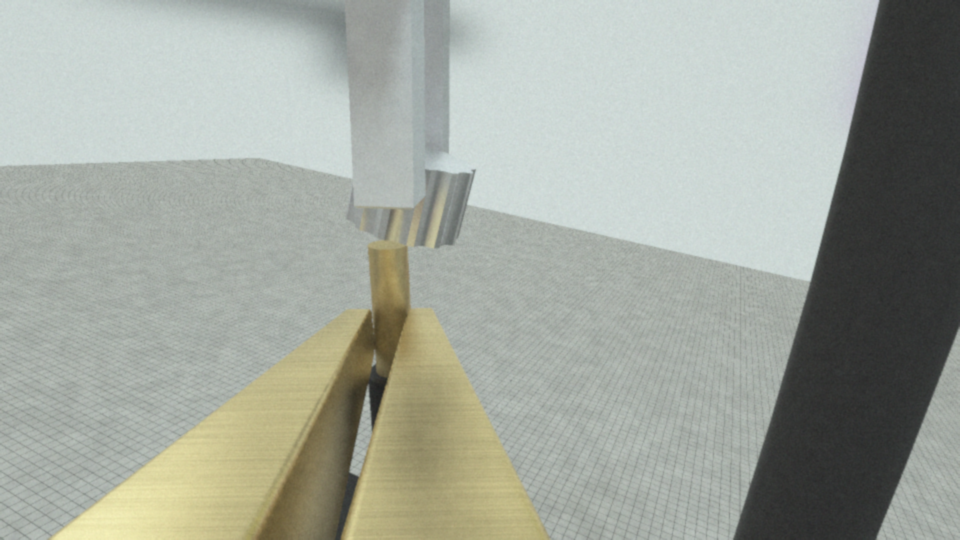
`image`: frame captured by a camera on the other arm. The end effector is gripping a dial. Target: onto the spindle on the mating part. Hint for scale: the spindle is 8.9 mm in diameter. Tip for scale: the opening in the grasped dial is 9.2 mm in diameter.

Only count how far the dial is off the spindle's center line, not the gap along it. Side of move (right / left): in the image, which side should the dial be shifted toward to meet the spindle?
Left

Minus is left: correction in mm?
-3.5 mm

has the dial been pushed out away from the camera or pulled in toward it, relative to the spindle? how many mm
pulled in toward the camera, 7.3 mm

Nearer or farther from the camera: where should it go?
farther

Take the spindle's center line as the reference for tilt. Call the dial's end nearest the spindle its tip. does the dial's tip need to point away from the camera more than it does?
no

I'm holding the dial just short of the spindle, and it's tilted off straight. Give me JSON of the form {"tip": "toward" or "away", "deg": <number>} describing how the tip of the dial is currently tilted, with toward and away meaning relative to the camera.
{"tip": "away", "deg": 6.0}

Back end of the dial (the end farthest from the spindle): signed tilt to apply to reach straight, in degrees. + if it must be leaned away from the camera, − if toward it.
6.0°

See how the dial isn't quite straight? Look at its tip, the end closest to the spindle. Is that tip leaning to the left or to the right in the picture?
Left

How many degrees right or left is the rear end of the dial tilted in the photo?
14.4° right.

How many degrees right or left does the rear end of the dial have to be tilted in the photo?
14.4° left.
